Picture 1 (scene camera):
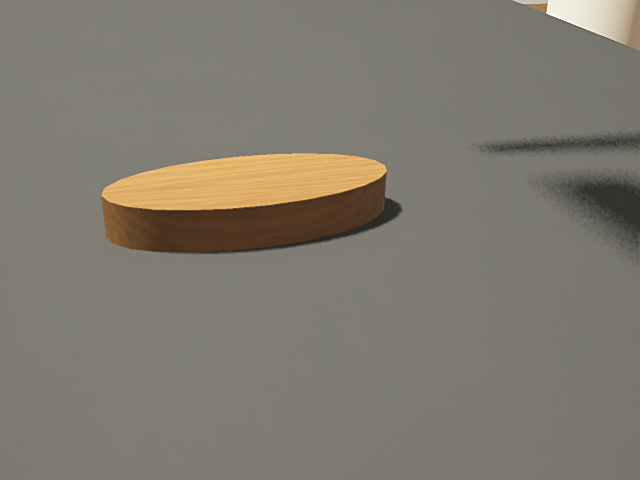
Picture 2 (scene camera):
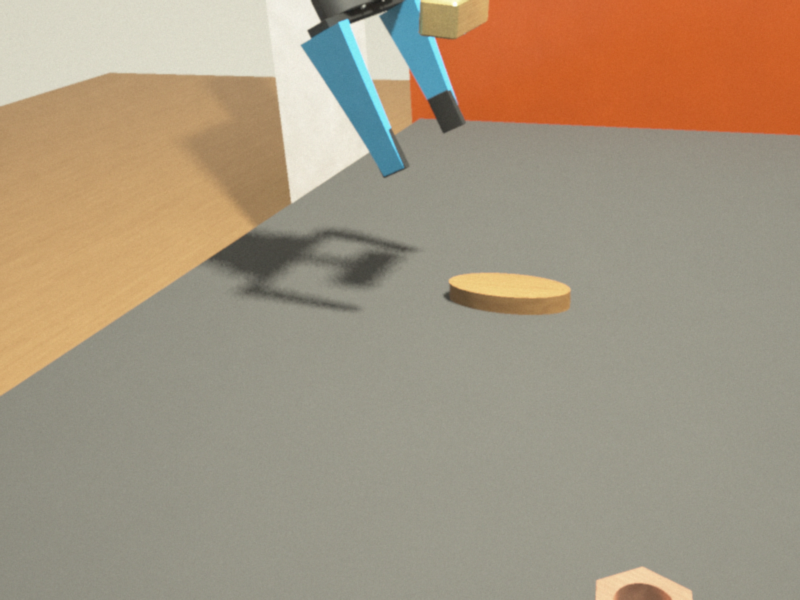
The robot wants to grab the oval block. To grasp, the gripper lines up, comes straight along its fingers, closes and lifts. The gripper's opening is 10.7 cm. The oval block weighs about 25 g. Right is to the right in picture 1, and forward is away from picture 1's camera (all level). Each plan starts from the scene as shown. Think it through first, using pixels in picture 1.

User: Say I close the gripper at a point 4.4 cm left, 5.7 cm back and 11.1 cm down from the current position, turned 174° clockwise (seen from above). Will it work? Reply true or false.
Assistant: Open fingertips: (234, 190) and (366, 374)
Their height above the table: 0.6 cm
Way in: a finger hits the oval block at (188, 165).
Answer: false

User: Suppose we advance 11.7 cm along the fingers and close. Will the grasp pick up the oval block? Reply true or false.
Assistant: Open fingertips: (248, 129) and (327, 261)
Their height above the table: 1.1 cm
Way in: clear.
The fingers overlap it by 0.7 cm from their tips.
Width at the pads: 3.9 cm
Once gripped, the pads press on it about 10° from head-on.
Weight: about 25 g
Center of mass: (251, 199)
The pads can hold that.
Answer: true

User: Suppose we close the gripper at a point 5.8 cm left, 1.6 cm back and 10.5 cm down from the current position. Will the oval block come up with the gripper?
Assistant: Open fingertips: (219, 127) and (289, 260)
Their height above the table: 1.2 cm
Way in: clear.
The fingers overlap it by 0.6 cm from their tips.
Width at the pads: 3.9 cm
Once gripped, the pads press on it head-on.
Weight: about 25 g
Center of mass: (251, 199)
The pads can hold that.
Answer: Yes.
